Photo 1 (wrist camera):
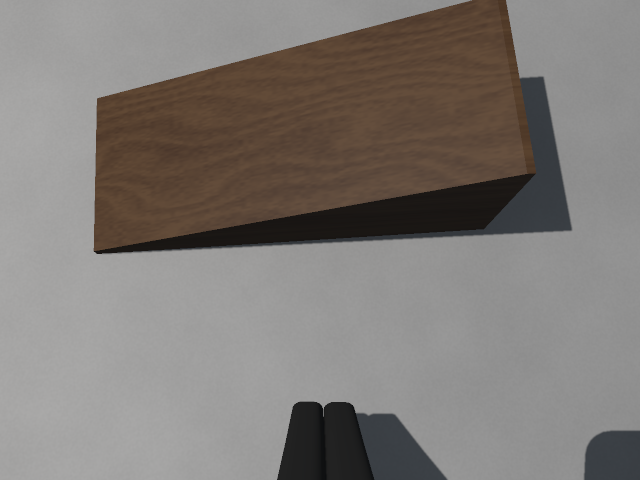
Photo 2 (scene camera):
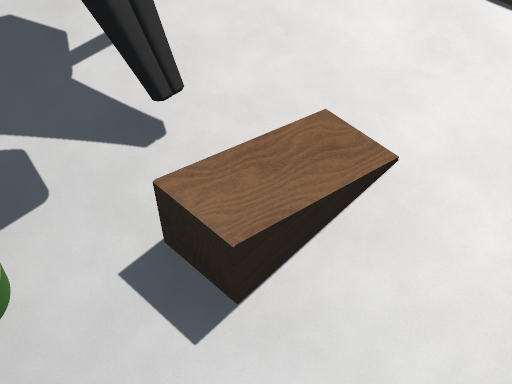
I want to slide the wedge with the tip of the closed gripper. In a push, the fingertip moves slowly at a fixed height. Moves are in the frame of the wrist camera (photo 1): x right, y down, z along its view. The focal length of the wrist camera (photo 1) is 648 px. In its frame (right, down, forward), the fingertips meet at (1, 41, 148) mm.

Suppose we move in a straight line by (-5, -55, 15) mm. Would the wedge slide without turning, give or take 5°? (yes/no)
no
